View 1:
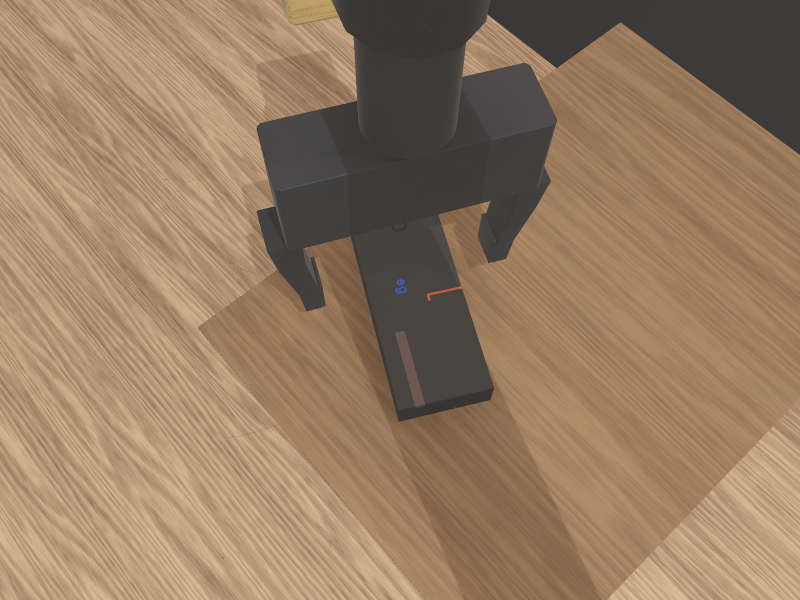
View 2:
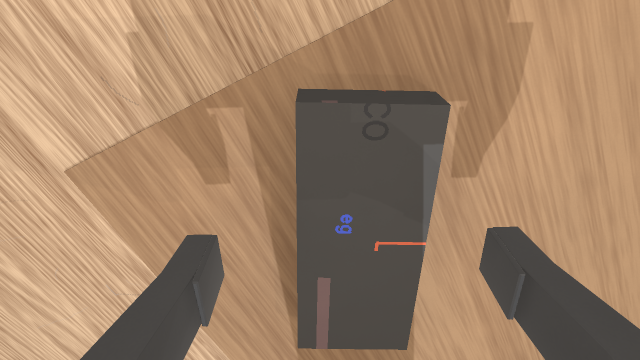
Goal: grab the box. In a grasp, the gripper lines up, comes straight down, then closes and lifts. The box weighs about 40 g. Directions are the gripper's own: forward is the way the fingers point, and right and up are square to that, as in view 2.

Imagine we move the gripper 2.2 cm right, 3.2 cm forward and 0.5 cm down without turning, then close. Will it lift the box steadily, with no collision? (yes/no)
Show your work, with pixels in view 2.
Open fingertips: [285, 219] and [502, 213]
Their height above the table: 0.9 cm
Way in: clear.
The fingers overlap it by 1.2 cm from their tips.
Width at the pads: 5.8 cm
Once gripped, the pads press on it head-on.
Weight: about 40 g
Center of mass: [358, 234], 0.9 cm horizontally from the middle of where it's gripped
The pads can hold that.
Answer: yes
